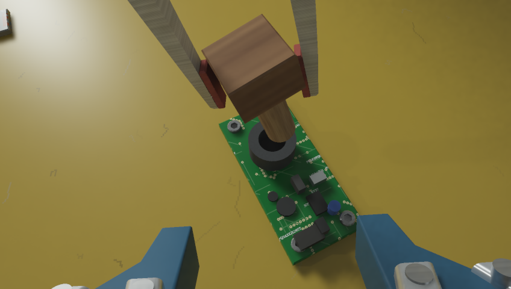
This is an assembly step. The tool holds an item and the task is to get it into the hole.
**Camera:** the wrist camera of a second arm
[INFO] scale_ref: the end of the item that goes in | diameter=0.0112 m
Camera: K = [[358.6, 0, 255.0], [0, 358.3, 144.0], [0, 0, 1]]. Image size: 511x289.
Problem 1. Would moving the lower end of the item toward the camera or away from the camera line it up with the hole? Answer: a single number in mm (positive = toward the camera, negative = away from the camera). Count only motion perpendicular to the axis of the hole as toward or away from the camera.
-2

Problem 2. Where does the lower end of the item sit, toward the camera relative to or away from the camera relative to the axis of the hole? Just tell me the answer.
Toward

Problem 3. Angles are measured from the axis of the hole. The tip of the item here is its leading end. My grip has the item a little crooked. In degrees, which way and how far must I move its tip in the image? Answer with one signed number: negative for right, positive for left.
15°

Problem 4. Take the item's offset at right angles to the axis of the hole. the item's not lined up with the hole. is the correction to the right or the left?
to the left

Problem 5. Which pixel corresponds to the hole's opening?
[272, 139]

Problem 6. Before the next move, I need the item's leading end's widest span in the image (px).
22

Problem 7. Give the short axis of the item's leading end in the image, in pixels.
19

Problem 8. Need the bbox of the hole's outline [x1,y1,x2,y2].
[258, 127, 286, 151]

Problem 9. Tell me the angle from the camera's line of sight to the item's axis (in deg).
33

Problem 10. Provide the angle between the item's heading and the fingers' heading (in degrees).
4

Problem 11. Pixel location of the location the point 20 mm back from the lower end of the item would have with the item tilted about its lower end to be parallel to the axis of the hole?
[284, 101]

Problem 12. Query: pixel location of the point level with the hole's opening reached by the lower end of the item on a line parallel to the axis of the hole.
[280, 143]

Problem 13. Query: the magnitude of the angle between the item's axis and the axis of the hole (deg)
15
